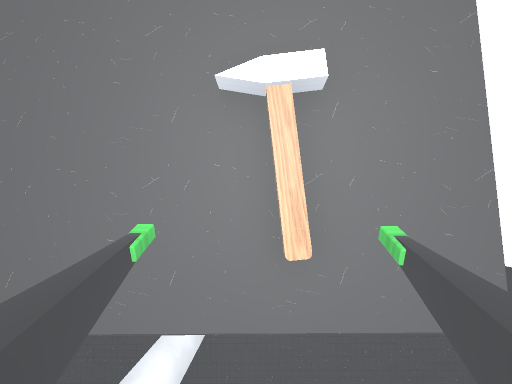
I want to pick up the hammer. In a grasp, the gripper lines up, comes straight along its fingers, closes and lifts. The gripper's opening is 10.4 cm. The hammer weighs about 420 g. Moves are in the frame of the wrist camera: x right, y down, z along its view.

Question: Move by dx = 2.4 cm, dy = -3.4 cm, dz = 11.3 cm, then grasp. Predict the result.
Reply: It swings in the fingers, since they grip too far from its center of mass.

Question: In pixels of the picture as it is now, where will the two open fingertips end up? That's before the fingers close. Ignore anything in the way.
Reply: (229, 174) and (347, 174)

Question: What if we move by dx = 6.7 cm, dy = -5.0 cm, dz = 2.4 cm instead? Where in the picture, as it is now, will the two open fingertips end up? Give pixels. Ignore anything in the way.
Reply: (291, 135) and (481, 134)

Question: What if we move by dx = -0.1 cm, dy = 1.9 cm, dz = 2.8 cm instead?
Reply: (172, 255) and (354, 258)

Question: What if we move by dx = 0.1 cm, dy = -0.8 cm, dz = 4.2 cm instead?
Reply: (181, 209) and (348, 210)
